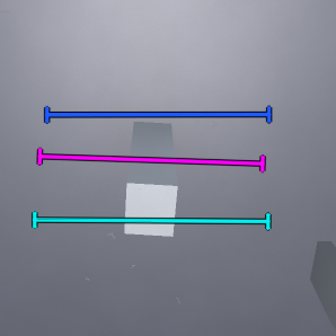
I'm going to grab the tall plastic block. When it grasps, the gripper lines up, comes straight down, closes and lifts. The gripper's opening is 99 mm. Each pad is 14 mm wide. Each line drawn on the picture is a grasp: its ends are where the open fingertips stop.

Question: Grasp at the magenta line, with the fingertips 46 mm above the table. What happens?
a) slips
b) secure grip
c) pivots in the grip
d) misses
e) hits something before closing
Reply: b
